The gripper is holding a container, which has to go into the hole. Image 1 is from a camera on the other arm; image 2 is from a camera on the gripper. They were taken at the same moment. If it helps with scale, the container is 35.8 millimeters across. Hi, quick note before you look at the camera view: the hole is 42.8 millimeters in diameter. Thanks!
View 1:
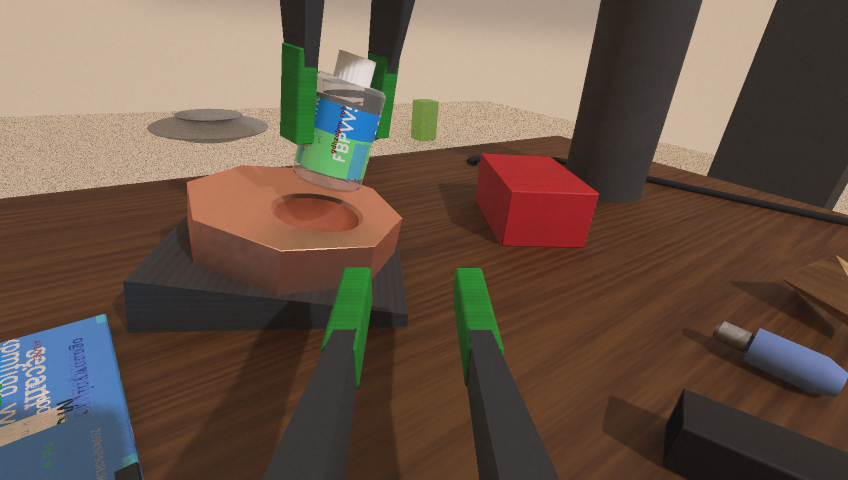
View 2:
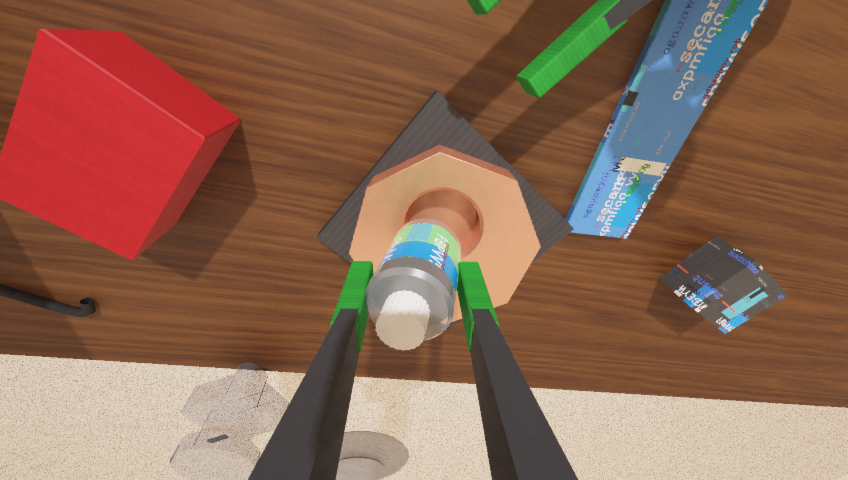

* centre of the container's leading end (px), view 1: (326, 180)
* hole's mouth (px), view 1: (318, 211)
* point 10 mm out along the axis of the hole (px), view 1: (320, 193)
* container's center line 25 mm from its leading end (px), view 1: (338, 134)
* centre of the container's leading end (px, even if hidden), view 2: (427, 248)
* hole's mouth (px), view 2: (441, 227)
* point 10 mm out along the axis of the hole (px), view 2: (441, 235)
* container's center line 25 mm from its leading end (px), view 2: (419, 273)
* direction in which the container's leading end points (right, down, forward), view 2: [0.17, -0.44, 0.88]
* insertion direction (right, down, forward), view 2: [0.04, -0.45, 0.89]
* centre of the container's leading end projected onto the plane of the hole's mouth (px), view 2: (428, 237)
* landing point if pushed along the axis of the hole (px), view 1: (323, 204)

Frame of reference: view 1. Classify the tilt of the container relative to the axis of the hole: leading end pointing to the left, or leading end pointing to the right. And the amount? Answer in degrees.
left, 6°

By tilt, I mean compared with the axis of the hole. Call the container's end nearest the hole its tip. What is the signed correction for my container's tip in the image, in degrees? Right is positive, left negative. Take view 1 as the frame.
6°

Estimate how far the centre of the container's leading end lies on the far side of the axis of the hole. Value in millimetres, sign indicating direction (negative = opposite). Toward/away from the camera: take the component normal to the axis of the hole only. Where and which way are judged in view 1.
9.3

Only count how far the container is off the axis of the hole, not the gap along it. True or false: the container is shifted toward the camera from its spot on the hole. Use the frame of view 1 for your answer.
False

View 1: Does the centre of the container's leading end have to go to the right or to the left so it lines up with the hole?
left

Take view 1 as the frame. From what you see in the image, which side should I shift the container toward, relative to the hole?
The left

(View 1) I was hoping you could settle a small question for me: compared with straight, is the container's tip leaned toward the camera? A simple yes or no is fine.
Yes

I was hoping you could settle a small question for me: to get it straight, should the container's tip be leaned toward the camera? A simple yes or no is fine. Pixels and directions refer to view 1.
No

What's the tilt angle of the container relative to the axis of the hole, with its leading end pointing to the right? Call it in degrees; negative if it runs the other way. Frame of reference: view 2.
7

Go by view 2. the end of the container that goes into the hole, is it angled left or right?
right
